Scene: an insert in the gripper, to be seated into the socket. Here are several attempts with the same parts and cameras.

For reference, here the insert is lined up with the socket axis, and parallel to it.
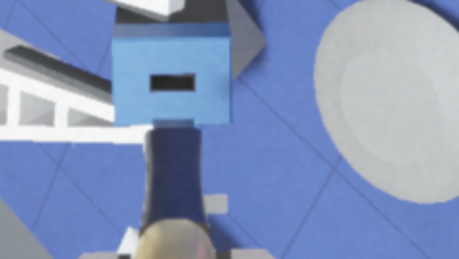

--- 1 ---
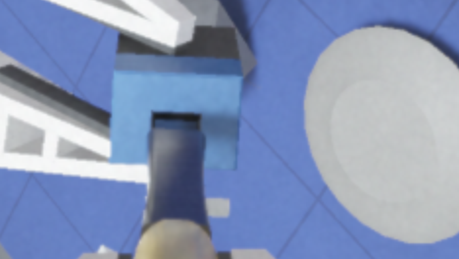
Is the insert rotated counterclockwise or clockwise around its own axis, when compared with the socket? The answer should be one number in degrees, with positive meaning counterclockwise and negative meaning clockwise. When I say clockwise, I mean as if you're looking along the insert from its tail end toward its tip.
0.0
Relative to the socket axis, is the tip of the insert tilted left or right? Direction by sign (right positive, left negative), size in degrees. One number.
0.4
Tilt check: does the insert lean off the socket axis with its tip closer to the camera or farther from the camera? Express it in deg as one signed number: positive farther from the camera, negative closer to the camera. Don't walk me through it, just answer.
0.5
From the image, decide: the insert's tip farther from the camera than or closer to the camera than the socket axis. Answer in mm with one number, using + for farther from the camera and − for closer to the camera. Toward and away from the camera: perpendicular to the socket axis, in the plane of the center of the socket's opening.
0
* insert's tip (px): (175, 126)
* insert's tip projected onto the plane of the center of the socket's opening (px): (175, 121)
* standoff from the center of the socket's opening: 2 mm
